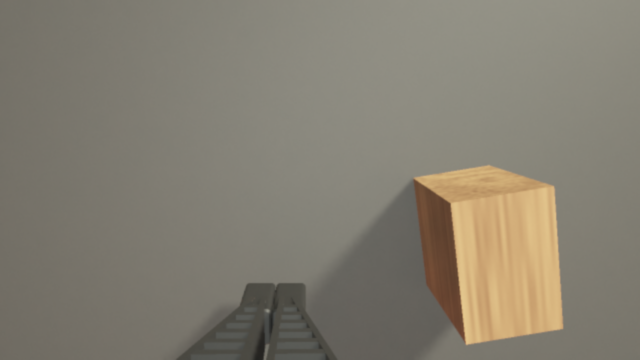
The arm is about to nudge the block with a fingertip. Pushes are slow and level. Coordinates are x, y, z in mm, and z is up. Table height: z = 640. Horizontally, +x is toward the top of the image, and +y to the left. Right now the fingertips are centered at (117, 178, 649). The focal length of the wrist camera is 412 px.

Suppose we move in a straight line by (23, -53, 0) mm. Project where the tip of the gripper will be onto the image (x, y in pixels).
(447, 226)

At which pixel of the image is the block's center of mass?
(479, 244)

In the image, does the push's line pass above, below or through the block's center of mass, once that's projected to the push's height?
Above it

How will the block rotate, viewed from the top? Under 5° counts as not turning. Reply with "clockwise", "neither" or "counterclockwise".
clockwise

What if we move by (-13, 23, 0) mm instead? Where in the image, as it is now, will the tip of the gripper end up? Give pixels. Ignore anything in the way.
(205, 336)

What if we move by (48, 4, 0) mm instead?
(260, 145)

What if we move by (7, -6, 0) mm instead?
(296, 277)
